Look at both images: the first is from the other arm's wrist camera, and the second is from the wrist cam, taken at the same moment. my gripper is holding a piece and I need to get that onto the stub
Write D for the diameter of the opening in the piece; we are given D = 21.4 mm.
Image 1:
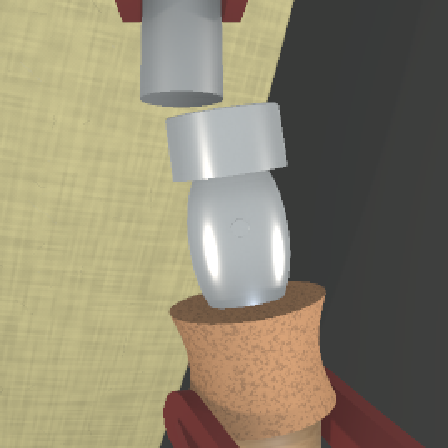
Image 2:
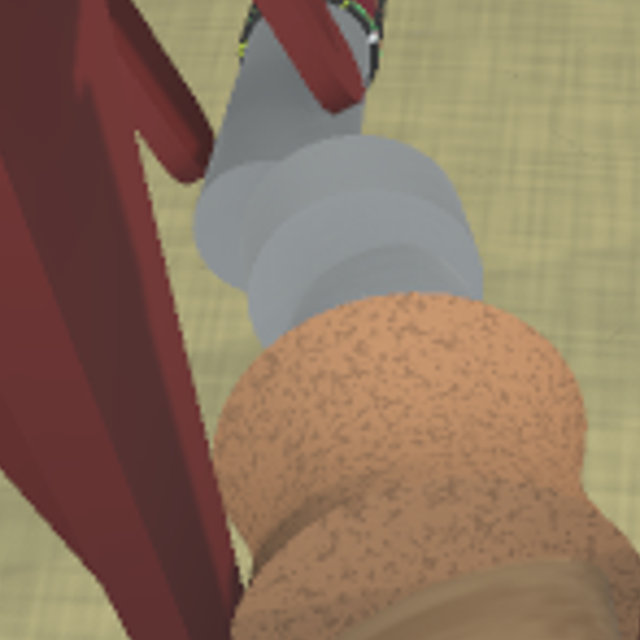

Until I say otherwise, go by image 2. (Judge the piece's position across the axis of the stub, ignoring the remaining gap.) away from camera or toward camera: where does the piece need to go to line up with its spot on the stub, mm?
away from camera, 2.7 mm
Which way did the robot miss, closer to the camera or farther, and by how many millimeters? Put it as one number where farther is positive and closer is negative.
-2.7 mm
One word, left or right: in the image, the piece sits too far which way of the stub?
right
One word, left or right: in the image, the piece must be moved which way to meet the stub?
left
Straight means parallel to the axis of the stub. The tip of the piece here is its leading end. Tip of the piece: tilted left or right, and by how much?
Left by 9°
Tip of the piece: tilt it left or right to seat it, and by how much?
Right by 9°
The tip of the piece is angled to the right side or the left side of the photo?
It is angled to the left side.
